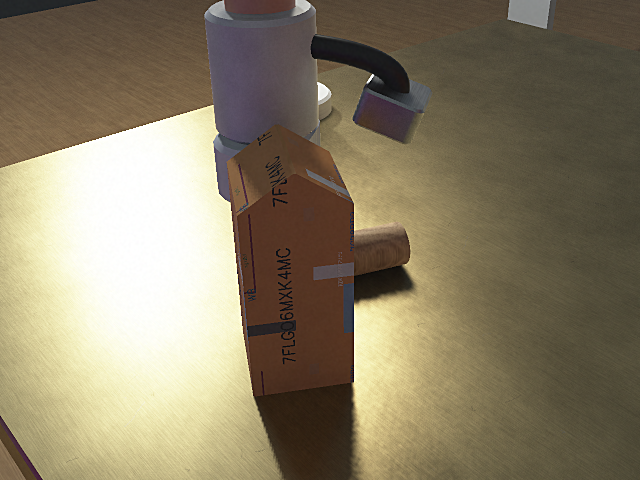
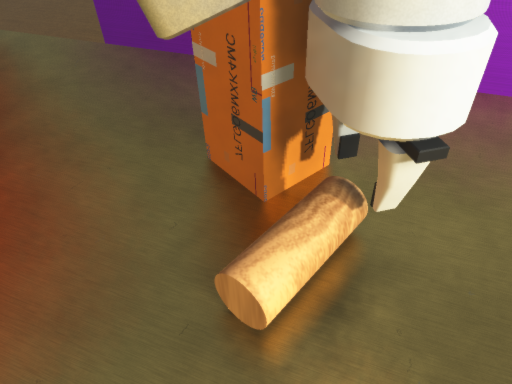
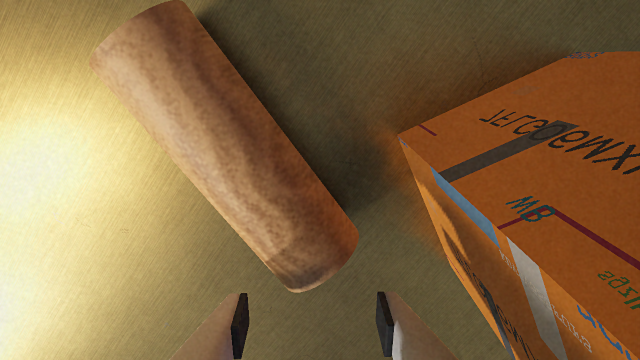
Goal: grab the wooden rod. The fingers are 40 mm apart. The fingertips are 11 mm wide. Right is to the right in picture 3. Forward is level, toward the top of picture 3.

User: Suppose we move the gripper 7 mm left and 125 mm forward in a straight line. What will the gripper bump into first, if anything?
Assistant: The carton
